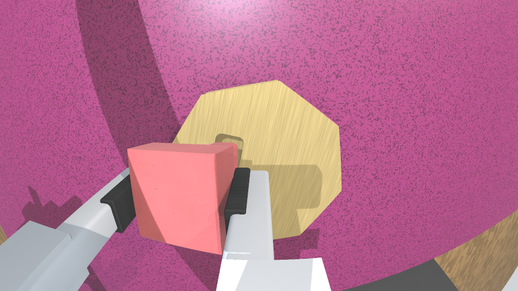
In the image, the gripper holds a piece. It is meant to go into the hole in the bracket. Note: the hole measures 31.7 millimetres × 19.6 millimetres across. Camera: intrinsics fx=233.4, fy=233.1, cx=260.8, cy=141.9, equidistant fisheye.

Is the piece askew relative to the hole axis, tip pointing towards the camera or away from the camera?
away
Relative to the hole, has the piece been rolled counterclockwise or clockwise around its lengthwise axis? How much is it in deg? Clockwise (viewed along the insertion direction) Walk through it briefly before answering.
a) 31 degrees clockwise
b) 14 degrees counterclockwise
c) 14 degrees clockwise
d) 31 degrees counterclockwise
Across its tip, its midline runs from (225,144) to (226,184)
Matched to the hole, that would run from (230,144) to (222,183)
So it's rolled about 14° counterclockwise
Final answer: b
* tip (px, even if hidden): (225,164)
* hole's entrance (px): (226,157)
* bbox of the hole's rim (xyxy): [209, 132, 245, 180]
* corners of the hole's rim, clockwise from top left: (216,132), (245,138), (236,180), (209,174)
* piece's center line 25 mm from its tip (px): (210,175)
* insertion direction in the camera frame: [-0.02, -0.30, 0.95]
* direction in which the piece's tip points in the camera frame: [0.19, -0.14, 0.97]
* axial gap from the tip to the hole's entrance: 10.8 mm
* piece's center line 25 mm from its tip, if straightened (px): (220,182)
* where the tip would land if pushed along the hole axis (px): (227,158)
